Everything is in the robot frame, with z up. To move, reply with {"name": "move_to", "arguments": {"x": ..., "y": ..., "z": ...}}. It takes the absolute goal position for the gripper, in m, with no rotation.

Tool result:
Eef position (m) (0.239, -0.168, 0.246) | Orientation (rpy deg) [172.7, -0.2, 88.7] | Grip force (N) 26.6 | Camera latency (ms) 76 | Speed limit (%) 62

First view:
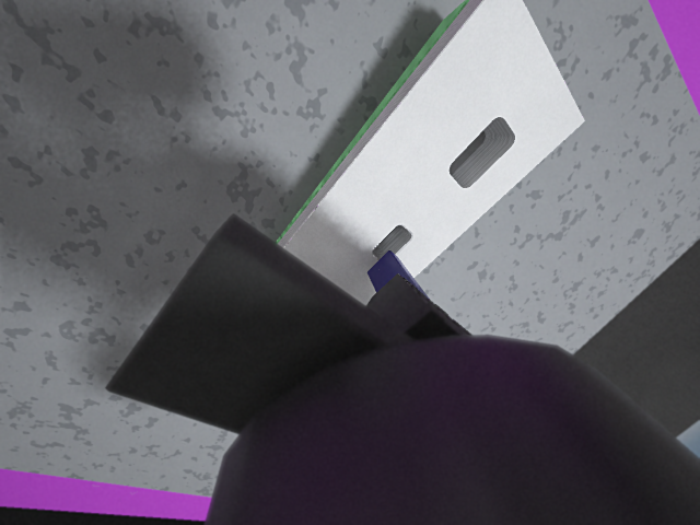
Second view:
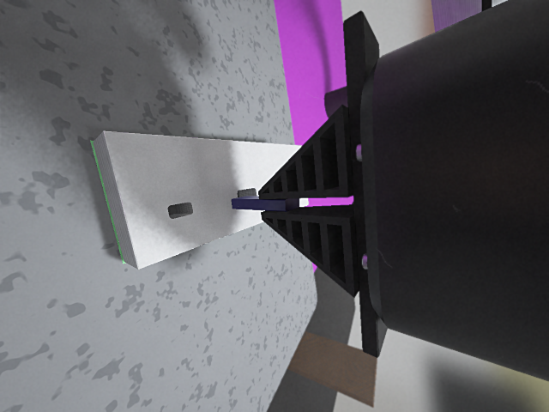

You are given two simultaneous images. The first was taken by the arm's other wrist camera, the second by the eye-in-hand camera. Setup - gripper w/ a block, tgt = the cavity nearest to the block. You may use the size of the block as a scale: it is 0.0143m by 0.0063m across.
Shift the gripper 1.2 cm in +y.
{"name": "move_to", "arguments": {"x": 0.239, "y": -0.156, "z": 0.246}}
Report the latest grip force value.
26.6 N
